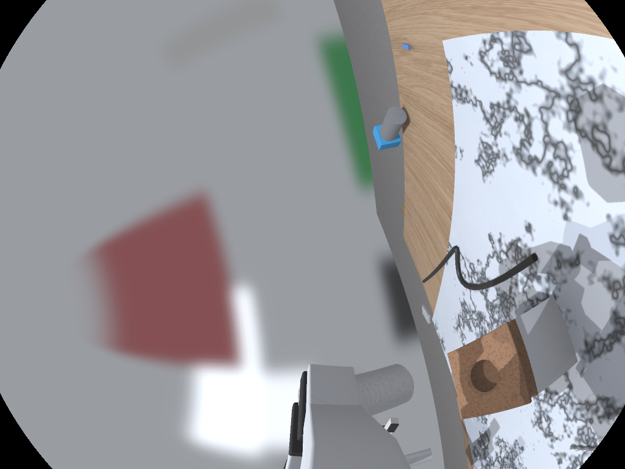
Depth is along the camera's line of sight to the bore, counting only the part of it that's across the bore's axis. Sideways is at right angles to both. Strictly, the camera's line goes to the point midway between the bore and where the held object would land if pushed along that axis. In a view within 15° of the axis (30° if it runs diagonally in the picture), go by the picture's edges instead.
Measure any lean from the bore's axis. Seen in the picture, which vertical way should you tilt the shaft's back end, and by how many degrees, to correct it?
Up, 5.4°
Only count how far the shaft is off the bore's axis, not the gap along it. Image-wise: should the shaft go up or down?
Down
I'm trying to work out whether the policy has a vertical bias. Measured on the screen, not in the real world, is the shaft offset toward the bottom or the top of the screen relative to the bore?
Top
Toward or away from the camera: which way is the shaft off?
Away from the camera
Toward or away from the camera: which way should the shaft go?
Toward the camera
